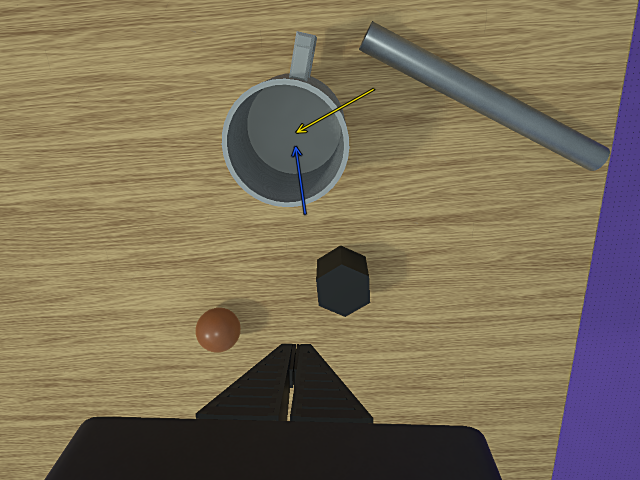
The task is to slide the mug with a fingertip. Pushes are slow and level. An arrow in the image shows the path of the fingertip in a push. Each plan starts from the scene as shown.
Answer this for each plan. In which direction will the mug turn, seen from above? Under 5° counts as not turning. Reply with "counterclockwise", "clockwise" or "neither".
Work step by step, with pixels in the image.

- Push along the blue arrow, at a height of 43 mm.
Center of mass: (292, 126)
Path: (305, 213) to (295, 147)
Looking along the push, its line passes 1 mm right of the center of mass.
That leaves almost no lever to turn it.
Answer: neither

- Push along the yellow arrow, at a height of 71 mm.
Center of mass: (292, 126)
Path: (373, 89) to (297, 131)
Looking along the push, its line passes 1 mm left of the center of mass.
That leaves almost no lever to turn it.
Answer: neither
